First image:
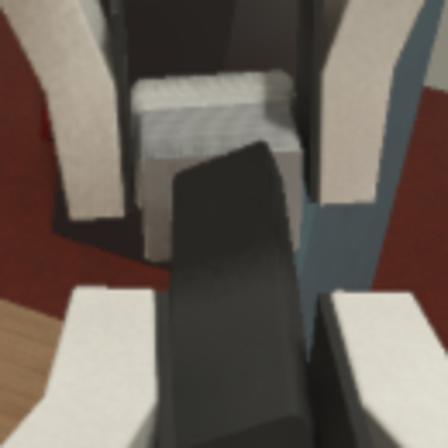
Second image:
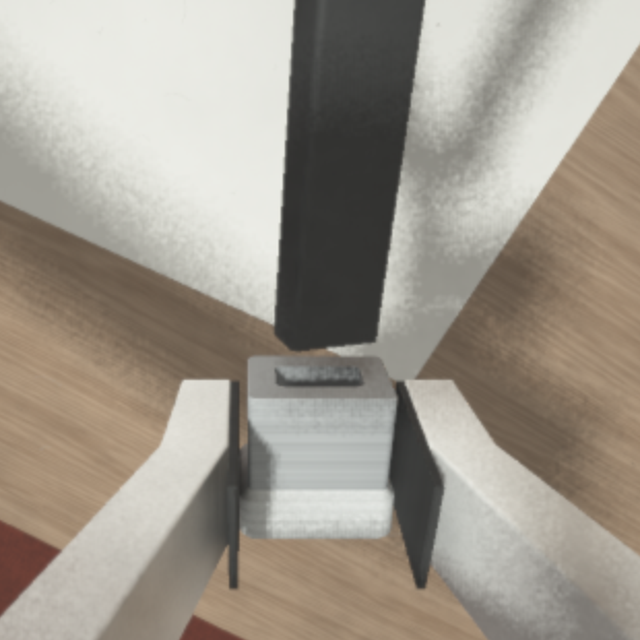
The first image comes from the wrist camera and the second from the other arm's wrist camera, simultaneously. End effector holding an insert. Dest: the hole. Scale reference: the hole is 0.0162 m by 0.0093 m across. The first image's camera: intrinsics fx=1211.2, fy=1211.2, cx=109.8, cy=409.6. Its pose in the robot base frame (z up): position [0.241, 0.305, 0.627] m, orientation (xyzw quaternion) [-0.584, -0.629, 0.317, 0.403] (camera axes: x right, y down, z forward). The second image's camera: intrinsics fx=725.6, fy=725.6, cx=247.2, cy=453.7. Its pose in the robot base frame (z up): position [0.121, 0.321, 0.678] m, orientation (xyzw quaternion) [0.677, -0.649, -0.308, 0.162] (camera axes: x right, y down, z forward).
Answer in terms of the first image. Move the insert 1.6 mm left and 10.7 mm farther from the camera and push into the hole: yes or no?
No. Tilt the insert's rear end 2 degrees right and 2 degrees farther from the camera, pivoting on its tip. Twist it 20 degrees clockwise, as seen from its rear end. Then make that move, and slide it straight in.
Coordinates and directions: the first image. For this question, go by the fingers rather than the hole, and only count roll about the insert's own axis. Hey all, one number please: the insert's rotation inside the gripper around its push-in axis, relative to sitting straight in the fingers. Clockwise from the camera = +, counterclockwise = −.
-25°
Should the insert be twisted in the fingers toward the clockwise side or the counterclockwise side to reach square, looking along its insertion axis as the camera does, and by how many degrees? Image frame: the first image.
the clockwise side, 25 degrees
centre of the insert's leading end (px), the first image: (228, 180)
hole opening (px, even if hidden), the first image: (221, 207)
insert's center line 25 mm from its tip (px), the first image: (232, 258)
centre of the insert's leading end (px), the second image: (324, 336)
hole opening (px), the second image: (318, 376)
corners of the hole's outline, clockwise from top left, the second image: (274, 366), (358, 366), (365, 386), (276, 386)
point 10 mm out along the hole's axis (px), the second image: (321, 324)
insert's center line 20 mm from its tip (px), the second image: (337, 213)
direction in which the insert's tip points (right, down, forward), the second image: [-0.04, 0.85, 0.53]
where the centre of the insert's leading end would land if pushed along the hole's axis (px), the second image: (321, 401)
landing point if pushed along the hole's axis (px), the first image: (223, 147)
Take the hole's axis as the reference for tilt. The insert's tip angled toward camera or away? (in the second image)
away
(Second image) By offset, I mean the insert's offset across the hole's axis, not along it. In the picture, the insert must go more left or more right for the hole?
More left
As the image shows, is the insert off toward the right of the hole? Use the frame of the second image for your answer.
Yes
